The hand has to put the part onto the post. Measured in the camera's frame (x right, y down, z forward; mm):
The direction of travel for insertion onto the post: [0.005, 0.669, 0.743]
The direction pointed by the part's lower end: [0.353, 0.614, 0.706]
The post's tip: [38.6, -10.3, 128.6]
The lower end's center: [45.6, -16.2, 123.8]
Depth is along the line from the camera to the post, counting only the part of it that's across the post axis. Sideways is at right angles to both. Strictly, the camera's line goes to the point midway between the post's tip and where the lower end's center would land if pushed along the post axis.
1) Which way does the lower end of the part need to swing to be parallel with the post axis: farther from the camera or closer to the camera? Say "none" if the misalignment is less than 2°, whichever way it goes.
Closer
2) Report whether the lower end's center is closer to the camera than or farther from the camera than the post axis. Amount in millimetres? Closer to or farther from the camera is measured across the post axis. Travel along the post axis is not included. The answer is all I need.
3.9 mm farther
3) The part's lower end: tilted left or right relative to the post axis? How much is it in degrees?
18° right
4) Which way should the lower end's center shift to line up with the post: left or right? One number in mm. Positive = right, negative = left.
-6.0
